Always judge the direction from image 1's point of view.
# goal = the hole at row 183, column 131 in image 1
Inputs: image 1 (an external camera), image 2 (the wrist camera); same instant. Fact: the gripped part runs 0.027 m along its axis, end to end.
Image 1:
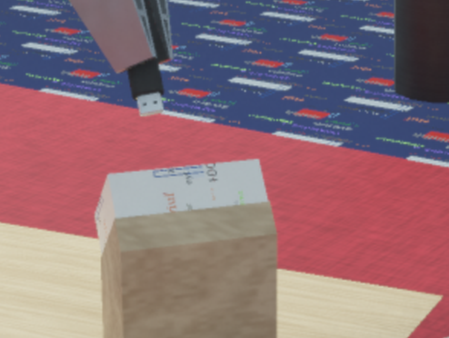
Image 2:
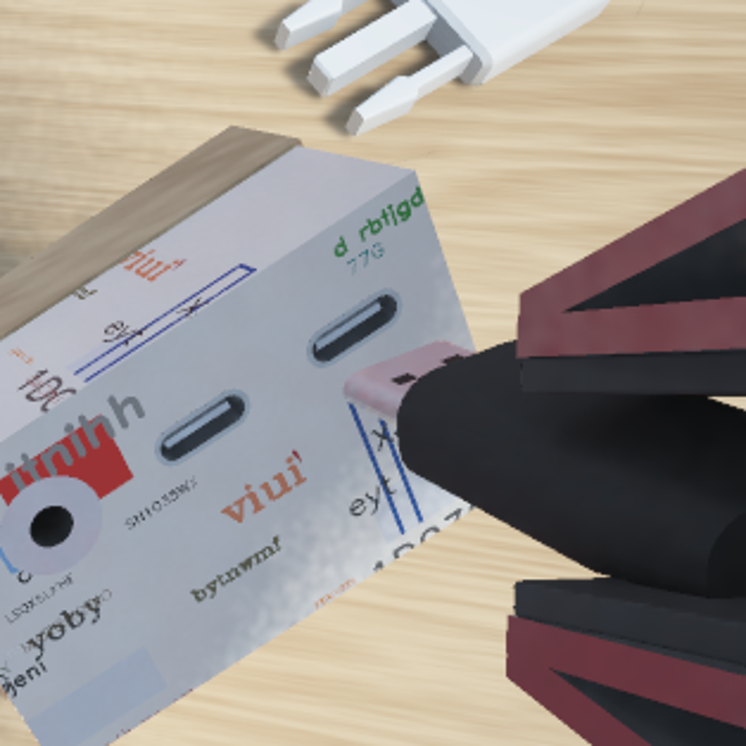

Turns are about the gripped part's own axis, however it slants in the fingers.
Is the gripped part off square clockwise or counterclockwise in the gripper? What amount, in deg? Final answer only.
22 deg clockwise

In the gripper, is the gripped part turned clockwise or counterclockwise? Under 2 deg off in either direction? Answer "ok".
clockwise
